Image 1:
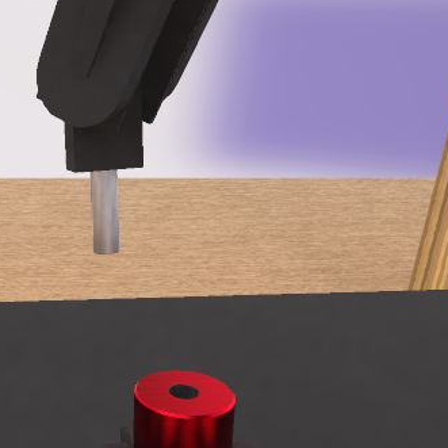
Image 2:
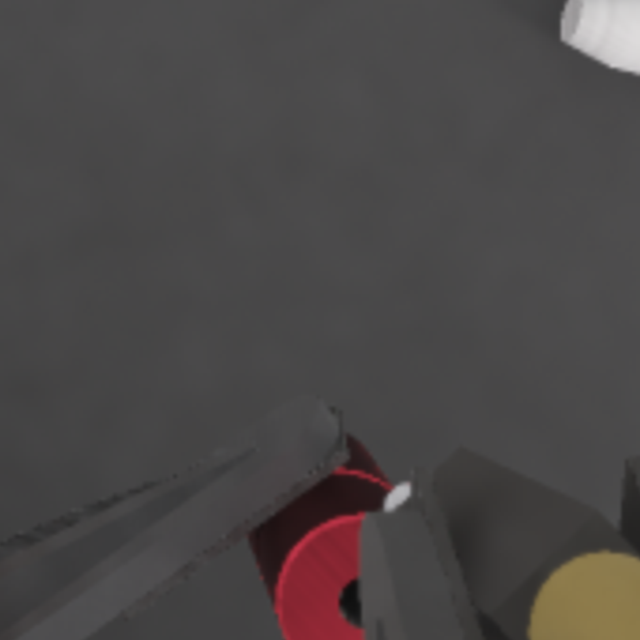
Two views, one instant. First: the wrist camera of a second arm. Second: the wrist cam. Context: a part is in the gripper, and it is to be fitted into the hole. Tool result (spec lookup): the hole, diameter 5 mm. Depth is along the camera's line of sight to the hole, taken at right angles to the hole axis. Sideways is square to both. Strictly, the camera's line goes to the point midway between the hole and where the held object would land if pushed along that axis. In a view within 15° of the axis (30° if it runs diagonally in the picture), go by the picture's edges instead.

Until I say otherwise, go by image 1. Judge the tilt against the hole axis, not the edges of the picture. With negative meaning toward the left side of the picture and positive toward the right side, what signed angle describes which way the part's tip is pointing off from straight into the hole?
+3°
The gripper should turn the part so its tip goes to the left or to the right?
So the tip goes to the left.
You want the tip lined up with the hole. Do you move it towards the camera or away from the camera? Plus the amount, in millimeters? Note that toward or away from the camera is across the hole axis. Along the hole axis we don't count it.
6.8 mm towards
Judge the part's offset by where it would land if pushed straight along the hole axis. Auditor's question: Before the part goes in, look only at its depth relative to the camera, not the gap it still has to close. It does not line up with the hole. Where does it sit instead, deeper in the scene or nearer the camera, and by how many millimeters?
Deeper in the scene, 6.8 mm
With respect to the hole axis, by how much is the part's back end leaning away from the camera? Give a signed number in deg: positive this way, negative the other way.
7
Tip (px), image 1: [106, 252]
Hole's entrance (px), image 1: [183, 391]
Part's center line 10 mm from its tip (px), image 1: [104, 195]
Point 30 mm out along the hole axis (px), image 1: [191, 225]
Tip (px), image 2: [411, 510]
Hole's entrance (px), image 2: [365, 602]
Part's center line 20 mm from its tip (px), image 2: [490, 558]
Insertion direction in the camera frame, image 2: [0.07, -0.04, 1.00]
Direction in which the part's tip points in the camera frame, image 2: [-0.03, 0.06, 1.00]
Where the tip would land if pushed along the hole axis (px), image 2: [364, 442]
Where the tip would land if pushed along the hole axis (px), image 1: [105, 368]
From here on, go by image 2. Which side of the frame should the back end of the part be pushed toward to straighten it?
Left
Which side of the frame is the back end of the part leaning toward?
Right
